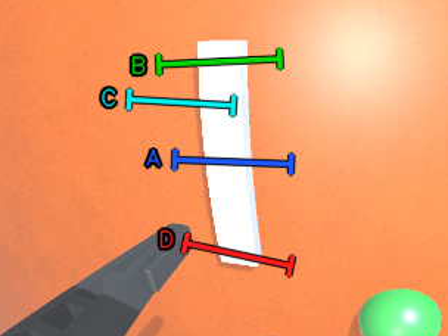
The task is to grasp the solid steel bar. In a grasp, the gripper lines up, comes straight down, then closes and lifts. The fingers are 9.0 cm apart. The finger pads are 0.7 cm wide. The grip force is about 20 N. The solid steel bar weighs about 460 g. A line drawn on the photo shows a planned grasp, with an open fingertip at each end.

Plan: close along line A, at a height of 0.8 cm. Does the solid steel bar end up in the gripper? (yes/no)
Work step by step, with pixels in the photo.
Open fingertips: (174, 159) and (291, 164)
Way in: clear.
The fingers overlap it by 0.4 cm from their tips.
Width at the pads: 3.0 cm
Once gripped, the pads press on it head-on.
Weight: about 460 g
Center of mass: (228, 161), 0.0 cm horizontally from the middle of where it's gripped
The pads can hold that.
Answer: yes
